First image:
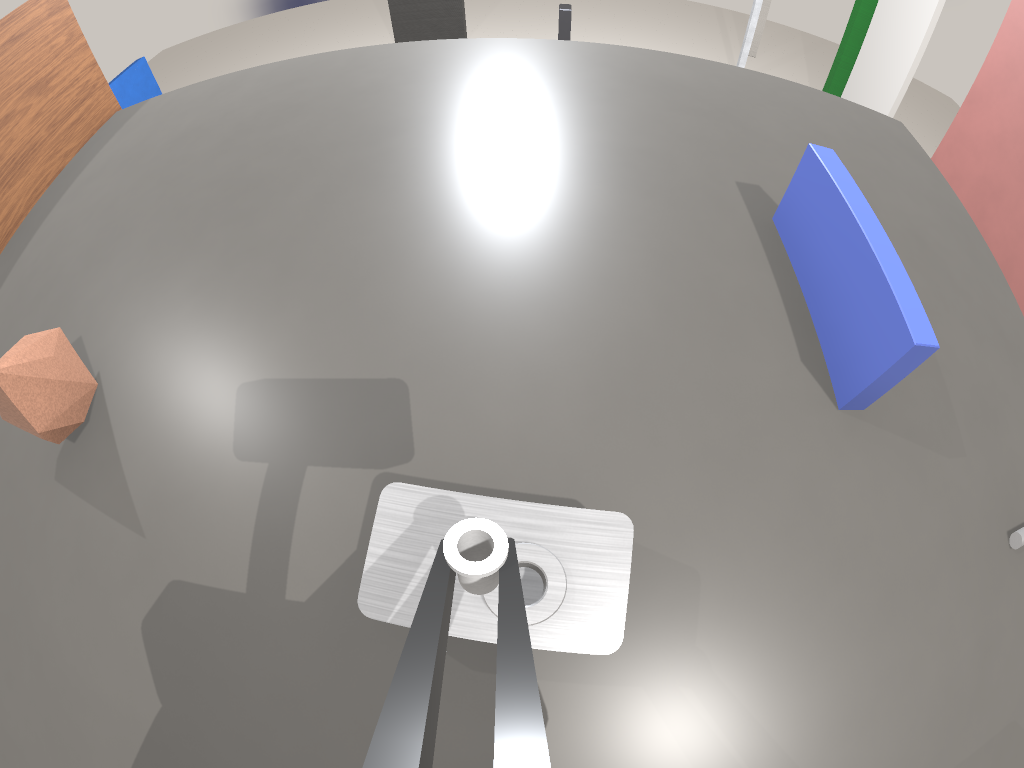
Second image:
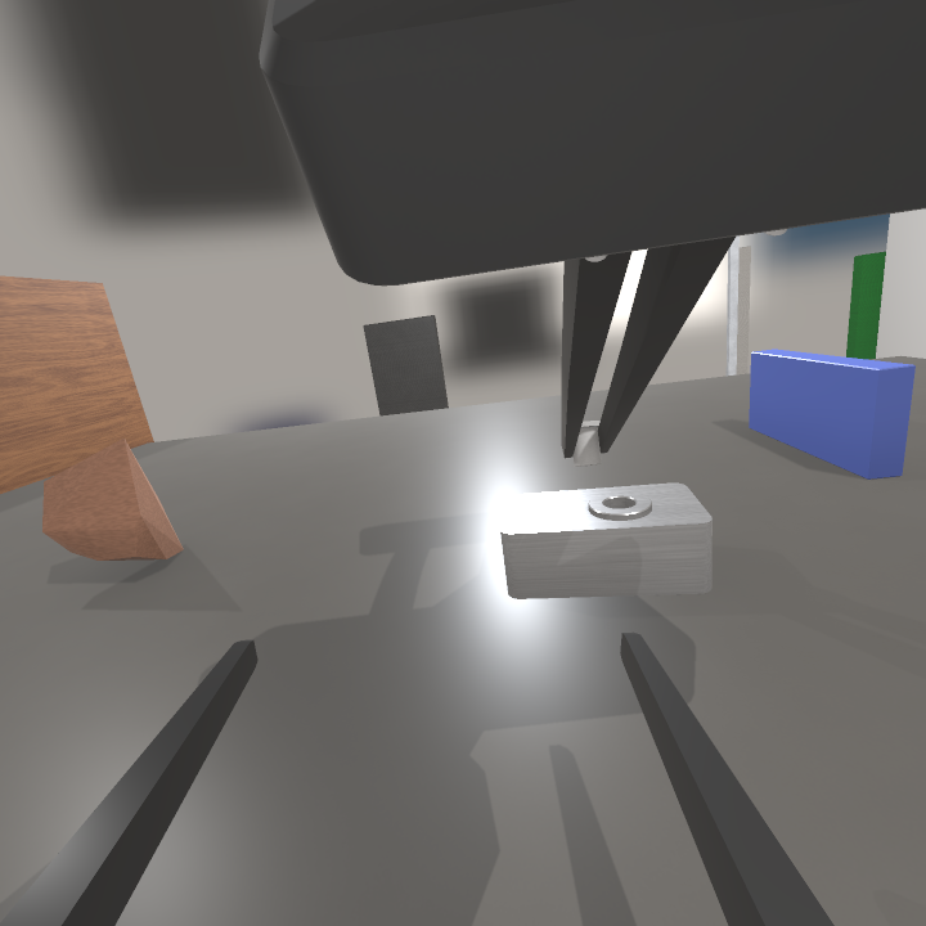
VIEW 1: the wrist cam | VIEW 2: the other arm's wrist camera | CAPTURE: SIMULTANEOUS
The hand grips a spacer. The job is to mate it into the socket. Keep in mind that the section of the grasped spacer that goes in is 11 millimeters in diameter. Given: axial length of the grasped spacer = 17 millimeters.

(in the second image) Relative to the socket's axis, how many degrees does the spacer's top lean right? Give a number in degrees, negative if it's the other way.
-4

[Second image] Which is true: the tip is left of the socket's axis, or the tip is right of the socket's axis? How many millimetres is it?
Left, 11.7 mm

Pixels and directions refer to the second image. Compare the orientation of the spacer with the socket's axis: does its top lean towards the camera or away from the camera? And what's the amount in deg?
Away, 20°

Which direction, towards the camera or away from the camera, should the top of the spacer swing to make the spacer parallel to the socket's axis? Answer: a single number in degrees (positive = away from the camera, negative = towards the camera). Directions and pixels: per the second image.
-20

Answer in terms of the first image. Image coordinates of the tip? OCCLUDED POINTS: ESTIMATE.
[479, 575]

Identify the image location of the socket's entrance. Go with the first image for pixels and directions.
[524, 584]

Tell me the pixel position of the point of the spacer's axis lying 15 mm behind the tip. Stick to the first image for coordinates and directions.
[476, 549]

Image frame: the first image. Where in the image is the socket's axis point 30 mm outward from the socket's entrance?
[525, 578]

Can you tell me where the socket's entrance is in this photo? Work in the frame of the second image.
[619, 502]

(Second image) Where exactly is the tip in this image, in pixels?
[588, 465]

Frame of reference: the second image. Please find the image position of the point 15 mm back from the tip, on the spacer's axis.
[583, 429]

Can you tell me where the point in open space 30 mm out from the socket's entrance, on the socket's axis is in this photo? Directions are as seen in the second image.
[616, 432]

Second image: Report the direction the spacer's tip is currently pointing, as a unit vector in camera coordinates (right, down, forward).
[0.11, 0.99, -0.07]

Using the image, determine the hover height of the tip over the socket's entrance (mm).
17.3 mm

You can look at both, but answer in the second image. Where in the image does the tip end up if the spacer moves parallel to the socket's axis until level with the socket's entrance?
[590, 504]

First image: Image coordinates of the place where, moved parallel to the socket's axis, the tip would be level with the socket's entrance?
[484, 579]

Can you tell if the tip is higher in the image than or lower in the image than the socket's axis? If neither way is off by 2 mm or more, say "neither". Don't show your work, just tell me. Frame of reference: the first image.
neither

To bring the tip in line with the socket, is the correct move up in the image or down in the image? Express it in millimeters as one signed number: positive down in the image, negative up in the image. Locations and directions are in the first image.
1.5
